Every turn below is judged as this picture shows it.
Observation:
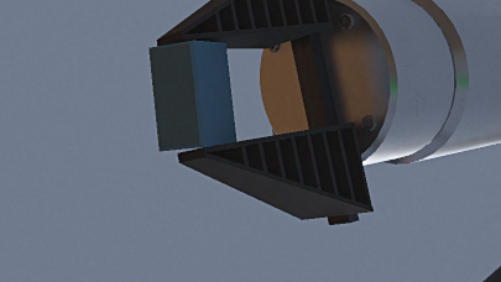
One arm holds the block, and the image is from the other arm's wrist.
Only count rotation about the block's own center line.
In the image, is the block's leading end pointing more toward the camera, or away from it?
toward
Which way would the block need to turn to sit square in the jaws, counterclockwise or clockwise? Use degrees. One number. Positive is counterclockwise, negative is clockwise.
5
